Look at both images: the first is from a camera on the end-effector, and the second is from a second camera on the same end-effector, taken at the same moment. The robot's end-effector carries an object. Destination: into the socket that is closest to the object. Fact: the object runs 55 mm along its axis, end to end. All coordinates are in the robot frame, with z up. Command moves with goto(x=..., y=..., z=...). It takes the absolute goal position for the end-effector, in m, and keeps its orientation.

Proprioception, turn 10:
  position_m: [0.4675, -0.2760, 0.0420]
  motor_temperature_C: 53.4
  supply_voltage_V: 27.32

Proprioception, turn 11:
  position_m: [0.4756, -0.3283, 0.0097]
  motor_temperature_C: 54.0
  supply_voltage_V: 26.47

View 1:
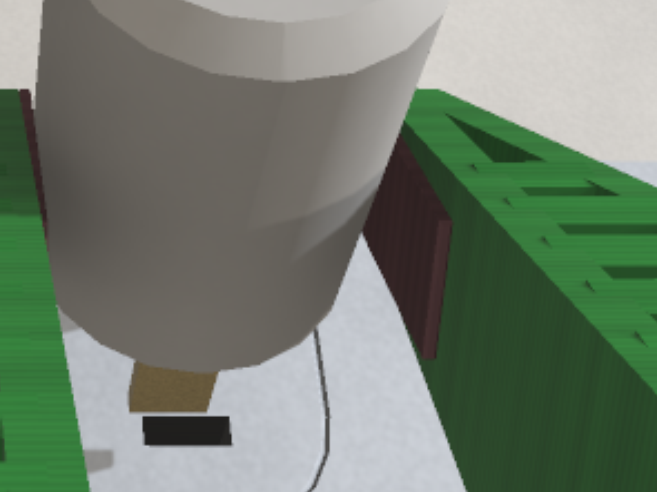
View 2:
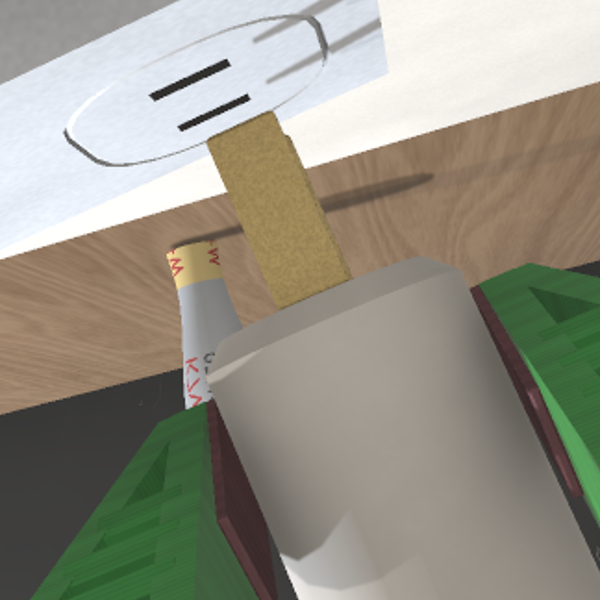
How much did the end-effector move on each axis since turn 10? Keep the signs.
[0.0081, -0.0523, -0.0323]

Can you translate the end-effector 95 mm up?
goto(x=0.4756, y=-0.3283, z=0.1047)

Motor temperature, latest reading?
54.0 C
